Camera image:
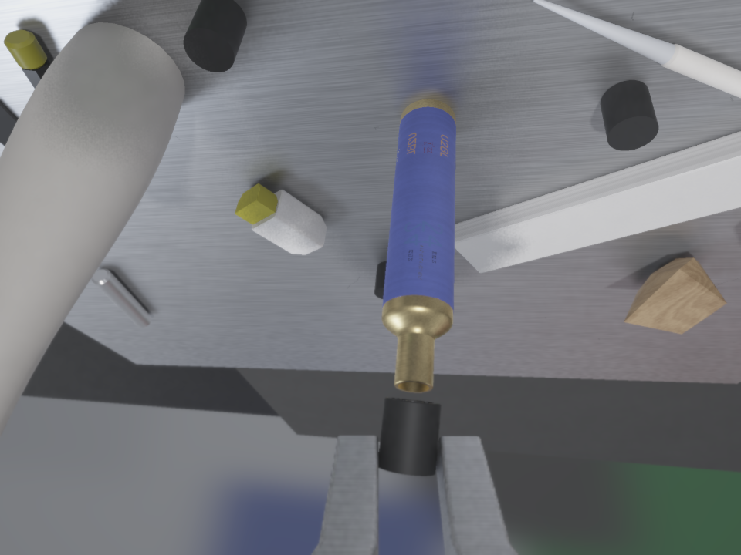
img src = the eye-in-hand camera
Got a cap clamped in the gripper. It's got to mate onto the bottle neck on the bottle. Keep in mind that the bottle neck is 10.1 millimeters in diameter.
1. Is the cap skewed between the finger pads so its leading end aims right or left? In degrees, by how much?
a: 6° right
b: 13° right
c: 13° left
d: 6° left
a
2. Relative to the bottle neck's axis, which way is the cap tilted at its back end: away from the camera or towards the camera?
Away
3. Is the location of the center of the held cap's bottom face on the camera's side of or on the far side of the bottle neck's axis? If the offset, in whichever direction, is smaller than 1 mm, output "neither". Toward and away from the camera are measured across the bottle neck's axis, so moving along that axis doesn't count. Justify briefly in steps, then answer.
Leading end at (412, 400), bottle neck at (413, 387)
Gap along the axis ≈ 4.2 mm
Pushed straight on, it lands at (413, 384)
Its miss has a component of 2.8 px towards the camera
Scale that way ≈ 1.17 px/mm
Offset = 2.8 / 1.17 = 2.4 mm
So: Camera's side
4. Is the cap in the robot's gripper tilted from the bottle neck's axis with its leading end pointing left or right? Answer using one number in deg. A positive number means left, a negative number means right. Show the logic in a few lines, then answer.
Leading end at (412, 400)
10 mm back along its center line: (408, 441)
If it were straight, that would be at (410, 441)
The difference has a component of 1.8 px left
At about 4.1 px/mm, that's 1.8 / 4.1 = 0.4 mm
Its back end leans asin(0.4 / 10) = 2° that way, so its leading end points right
So: -2
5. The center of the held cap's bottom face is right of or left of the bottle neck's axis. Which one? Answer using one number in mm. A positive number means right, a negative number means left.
0.0
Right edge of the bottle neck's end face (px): (432, 388)
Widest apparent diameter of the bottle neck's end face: 39 px
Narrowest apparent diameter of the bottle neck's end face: 12 px
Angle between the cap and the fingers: 42°
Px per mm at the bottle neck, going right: 3.9
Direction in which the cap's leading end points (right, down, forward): [0.12, -0.97, 0.21]
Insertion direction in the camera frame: [0.09, -0.86, 0.50]
